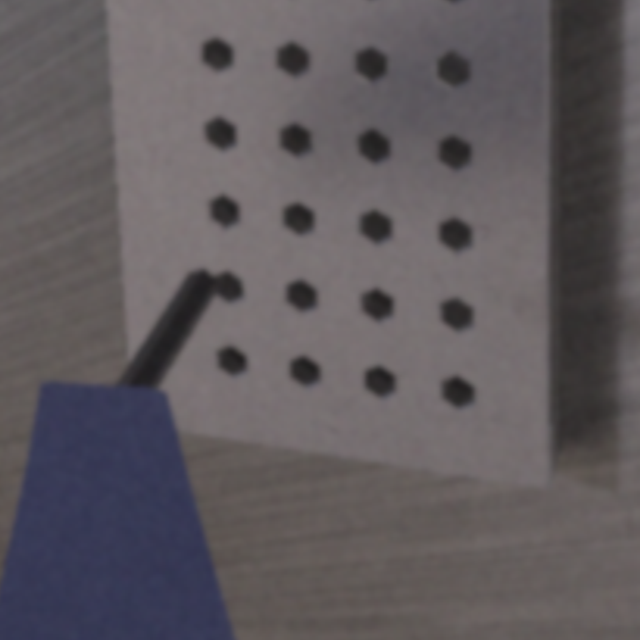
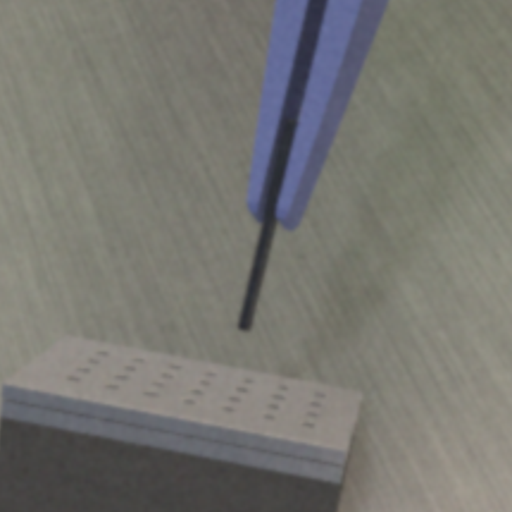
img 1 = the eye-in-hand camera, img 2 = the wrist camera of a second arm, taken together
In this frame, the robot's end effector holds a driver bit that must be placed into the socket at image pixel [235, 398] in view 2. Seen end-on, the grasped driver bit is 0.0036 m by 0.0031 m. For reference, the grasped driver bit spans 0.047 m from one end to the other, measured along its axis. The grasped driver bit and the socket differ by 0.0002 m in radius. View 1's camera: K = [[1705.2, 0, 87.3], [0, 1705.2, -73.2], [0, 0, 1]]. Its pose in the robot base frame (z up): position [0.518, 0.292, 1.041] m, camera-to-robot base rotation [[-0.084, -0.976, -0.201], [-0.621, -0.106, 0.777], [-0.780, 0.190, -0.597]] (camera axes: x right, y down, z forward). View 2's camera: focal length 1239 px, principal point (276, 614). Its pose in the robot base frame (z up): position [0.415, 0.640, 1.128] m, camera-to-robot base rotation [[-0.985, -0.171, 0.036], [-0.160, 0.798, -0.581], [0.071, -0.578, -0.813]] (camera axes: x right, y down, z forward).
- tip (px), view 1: (203, 281)
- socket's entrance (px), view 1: (298, 219)
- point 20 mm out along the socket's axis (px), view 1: (244, 294)
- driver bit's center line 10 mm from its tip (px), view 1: (171, 332)
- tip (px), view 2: (243, 329)
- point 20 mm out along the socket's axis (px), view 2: (247, 316)
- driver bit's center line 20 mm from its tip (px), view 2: (264, 244)
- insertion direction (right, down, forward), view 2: [-0.15, 0.89, 0.44]
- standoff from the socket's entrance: 18.1 mm
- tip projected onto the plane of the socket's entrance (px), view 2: (232, 404)
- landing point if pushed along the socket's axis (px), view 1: (254, 215)
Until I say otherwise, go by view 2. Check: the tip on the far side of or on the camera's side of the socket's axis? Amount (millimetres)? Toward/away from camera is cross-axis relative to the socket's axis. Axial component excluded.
5.1 mm to the camera's side
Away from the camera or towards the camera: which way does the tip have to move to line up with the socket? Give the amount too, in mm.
5.1 mm away
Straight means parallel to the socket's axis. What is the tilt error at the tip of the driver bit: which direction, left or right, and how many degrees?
Left, 5°
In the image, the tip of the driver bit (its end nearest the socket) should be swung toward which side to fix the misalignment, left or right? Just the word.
right
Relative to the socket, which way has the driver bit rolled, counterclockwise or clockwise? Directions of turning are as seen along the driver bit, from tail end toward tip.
clockwise
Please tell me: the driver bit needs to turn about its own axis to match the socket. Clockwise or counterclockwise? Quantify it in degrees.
9° counterclockwise
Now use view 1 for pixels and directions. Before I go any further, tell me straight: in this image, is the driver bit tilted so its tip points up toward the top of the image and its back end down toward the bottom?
Yes
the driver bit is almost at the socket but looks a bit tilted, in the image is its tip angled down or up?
its tip is angled up.
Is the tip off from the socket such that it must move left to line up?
no
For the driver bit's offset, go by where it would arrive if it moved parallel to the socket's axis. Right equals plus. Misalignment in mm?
-5.1 mm
